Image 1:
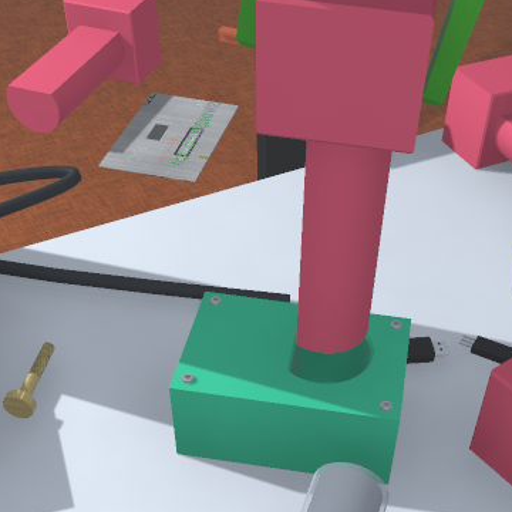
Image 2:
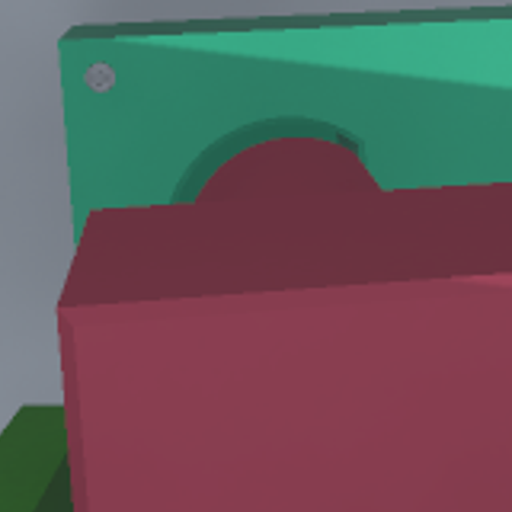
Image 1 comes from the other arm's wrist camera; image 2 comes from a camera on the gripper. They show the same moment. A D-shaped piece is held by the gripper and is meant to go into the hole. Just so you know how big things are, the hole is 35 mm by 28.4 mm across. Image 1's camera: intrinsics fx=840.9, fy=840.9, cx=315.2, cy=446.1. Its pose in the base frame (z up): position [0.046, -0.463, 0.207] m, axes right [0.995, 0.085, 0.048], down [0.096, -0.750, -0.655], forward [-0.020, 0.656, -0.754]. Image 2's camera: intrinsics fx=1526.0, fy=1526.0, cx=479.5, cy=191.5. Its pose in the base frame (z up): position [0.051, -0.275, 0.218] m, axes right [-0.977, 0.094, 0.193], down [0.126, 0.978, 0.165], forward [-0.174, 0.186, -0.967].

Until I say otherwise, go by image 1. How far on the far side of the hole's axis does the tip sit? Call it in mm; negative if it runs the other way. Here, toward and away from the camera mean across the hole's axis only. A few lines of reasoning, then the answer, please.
Image 1: tip at (325, 324), hole at (324, 348)
Image 2: tip at (296, 245), hole at (289, 240)
Let g be the gap along the axis, d the offset away from image 1's camera, and s the offset to the right in image 1
s ≈ -0.3 mm
In image 1 it looks 8.7 mm out along the axis: 0.74 g + 0.67 d = 8.7
In image 2 it looks 1.0 mm out along the axis: 0.21 g + 0.96 d - 0.19 s = 1.0
Solving: g = 13.6 mm, d = -2.0 mm
So: -2.0
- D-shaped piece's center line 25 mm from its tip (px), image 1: (330, 267)
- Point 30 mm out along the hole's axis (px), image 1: (329, 284)
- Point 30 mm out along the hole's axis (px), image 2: (306, 285)
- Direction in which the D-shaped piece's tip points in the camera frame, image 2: [-0.19, -0.17, 0.97]
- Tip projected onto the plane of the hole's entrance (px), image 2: (289, 227)
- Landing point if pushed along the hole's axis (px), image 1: (323, 352)
